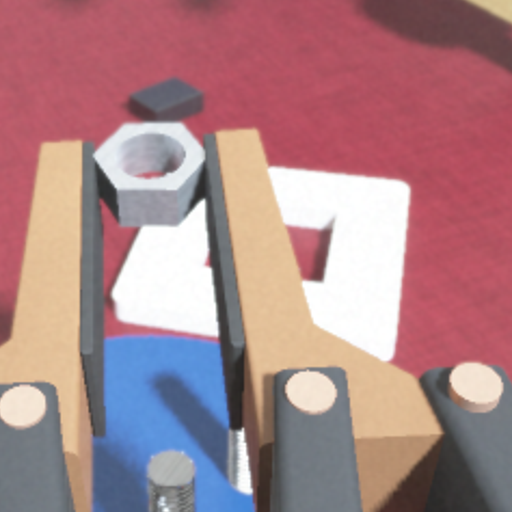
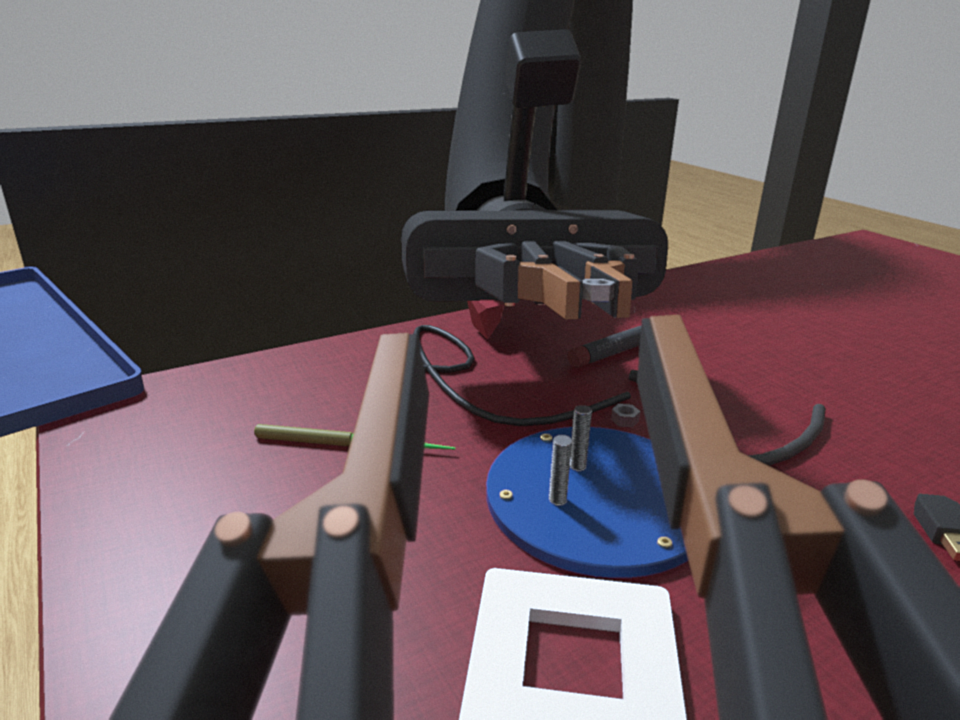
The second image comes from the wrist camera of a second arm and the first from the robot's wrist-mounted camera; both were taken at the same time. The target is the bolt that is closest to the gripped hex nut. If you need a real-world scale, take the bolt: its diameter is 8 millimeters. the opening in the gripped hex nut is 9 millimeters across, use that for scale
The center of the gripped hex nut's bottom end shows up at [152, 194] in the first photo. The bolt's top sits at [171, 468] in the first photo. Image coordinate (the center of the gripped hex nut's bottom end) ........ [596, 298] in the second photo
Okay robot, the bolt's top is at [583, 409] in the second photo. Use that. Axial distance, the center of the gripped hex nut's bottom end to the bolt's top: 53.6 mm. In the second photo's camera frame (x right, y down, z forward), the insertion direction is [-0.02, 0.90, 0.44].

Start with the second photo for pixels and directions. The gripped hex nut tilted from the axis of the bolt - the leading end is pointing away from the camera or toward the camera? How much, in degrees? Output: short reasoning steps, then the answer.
If it were straight, the gripped hex nut would be seen about 69° from end-on
It's seen about 78° from end-on
Its back end leans 78 - 69 = 9° away from the camera, so its leading end points toward the camera
Answer: Toward, 9°
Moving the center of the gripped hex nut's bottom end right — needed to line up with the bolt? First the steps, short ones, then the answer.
Leading end at [596, 298], bolt at [583, 409]
Gap along the axis ≈ 53.6 mm
Pushed straight on, it lands at [585, 409]
Its miss has a component of 2.3 px right
Scale that way ≈ 2.24 px/mm
Offset = 2.3 / 2.24 = 1.0 mm
Answer: No
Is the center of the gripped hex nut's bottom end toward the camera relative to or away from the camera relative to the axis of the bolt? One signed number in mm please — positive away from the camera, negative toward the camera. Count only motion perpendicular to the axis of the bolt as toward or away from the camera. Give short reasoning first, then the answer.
The second photo: leading end at [596, 298], bolt at [583, 409]
The first photo: leading end at [152, 194], bolt at [171, 468]
Let g be the gap along the axis, d the offset away from the second photo's camera, and s the offset to the right in the second photo
s ≈ 1.0 mm
In the second photo it looks 46.6 mm out along the axis: 0.87 g + 0.5 d = 46.6
In the first photo it looks 34.6 mm out along the axis: 0.65 g - 0.72 d + 0.24 s = 34.6
Solving: g = 53.3 mm, d = 0.4 mm
Answer: 0.4
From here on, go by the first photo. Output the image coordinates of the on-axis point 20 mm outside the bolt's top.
[167, 378]
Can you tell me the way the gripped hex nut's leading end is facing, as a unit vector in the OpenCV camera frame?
[0.09, 0.74, 0.66]
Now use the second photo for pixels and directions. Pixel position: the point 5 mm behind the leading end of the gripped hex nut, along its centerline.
[597, 286]
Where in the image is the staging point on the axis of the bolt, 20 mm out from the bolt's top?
[586, 369]
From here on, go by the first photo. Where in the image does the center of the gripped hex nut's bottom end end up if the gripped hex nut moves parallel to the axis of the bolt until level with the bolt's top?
[164, 468]
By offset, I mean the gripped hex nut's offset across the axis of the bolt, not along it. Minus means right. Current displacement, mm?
1.1 mm
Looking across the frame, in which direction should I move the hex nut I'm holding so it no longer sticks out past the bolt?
To the right.
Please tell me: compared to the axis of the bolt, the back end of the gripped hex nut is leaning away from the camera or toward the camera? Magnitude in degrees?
Toward, 9°
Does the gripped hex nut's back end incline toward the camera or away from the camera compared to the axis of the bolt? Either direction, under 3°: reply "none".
Toward
